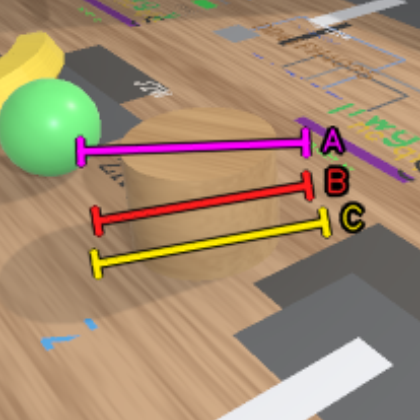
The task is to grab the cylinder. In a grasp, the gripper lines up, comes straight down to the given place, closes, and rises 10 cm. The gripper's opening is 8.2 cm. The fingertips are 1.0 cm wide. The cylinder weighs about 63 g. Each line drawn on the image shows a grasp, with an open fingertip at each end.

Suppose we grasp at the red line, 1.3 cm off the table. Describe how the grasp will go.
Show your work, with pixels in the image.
Open fingertips: [96, 221] and [307, 185]
Way in: clear.
The fingers overlap it by 2.9 cm from their tips.
Width at the pads: 5.6 cm
Once gripped, the pads press on it head-on.
Weight: about 63 g
Center of mass: [203, 189], 0.4 cm horizontally from the middle of where it's gripped
The pads can hold that.
Answer: It's held firmly, and lifts cleanly.
